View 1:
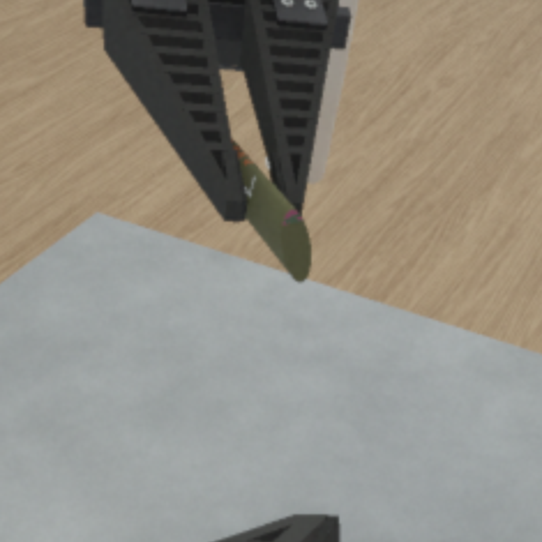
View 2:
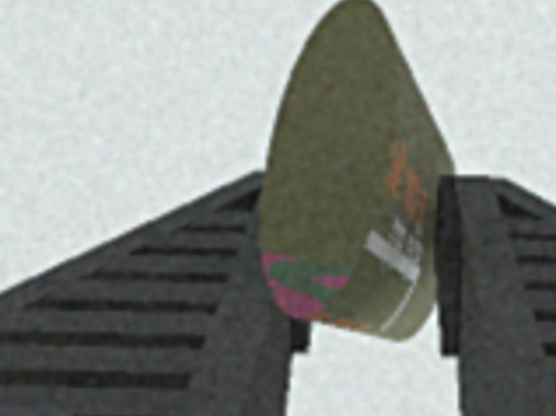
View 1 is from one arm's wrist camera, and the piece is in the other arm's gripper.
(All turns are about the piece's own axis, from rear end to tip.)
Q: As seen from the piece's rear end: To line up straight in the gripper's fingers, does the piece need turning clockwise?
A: No
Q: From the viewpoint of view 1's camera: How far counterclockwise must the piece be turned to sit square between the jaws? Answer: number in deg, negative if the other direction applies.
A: -10
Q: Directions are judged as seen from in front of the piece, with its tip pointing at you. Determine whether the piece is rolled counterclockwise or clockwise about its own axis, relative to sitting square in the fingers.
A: Counterclockwise
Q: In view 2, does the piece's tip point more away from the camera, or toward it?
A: Away
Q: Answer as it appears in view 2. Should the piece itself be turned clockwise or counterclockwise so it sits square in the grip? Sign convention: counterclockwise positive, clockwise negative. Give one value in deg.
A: +10
